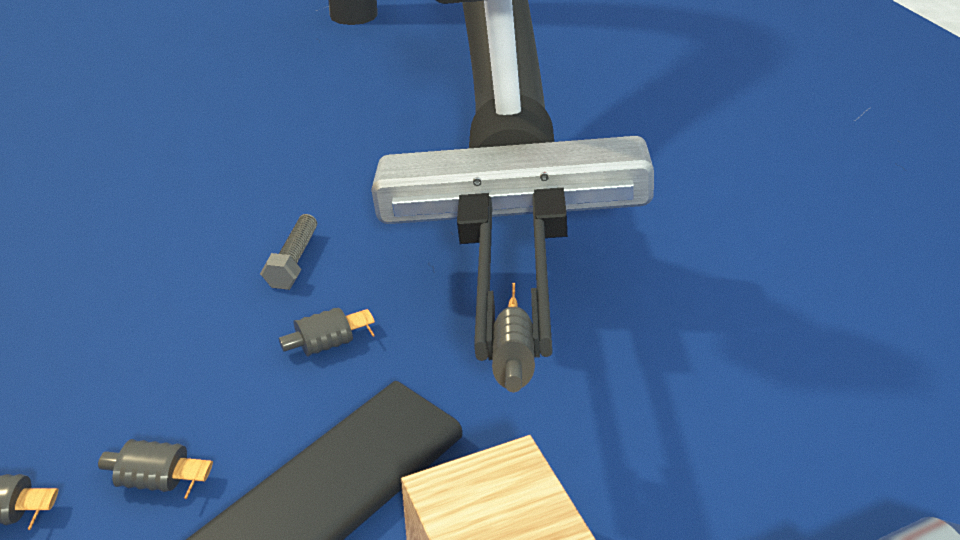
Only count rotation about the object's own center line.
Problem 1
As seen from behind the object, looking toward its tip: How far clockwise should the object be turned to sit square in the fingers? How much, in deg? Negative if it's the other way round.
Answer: 5.6
